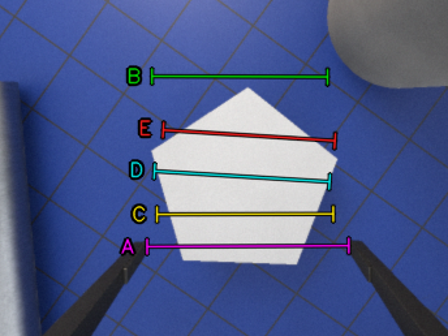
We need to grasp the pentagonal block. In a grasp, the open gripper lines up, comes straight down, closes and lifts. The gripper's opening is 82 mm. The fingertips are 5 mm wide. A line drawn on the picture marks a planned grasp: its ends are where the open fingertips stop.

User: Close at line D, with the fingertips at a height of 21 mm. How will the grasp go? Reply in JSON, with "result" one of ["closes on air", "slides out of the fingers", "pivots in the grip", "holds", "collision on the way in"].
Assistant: {"result": "holds"}
